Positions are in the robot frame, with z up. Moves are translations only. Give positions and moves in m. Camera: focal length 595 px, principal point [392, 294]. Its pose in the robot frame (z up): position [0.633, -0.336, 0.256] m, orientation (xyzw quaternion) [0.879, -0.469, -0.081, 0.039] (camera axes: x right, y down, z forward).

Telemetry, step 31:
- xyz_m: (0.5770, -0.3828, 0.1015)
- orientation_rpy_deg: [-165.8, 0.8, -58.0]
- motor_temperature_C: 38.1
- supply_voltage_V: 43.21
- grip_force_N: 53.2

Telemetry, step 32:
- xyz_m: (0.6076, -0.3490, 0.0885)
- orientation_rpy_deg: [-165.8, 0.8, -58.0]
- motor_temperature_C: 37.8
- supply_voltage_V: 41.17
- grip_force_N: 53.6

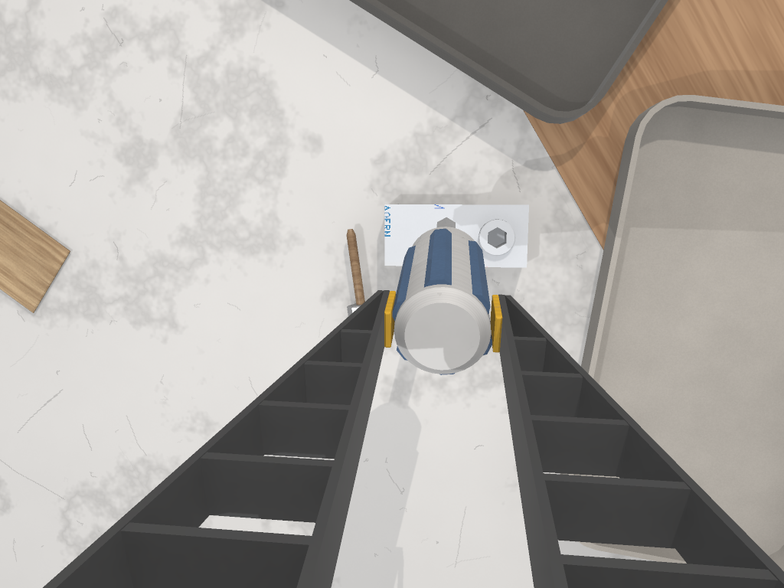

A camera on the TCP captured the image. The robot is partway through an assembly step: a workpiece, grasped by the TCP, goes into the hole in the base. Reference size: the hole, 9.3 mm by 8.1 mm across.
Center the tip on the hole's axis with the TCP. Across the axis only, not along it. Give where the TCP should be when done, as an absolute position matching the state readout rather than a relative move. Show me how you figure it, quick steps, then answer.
Now at (0.6076, -0.3490, 0.0885)
Move by (0.0079, -0.0212, 0.0000)
x: 0.6076 + 0.0079 = 0.6155
y: -0.3490 - 0.0212 = -0.3702
z: 0.0885 + 0.0000 = 0.0885
Final answer: (0.6155, -0.3702, 0.0885)
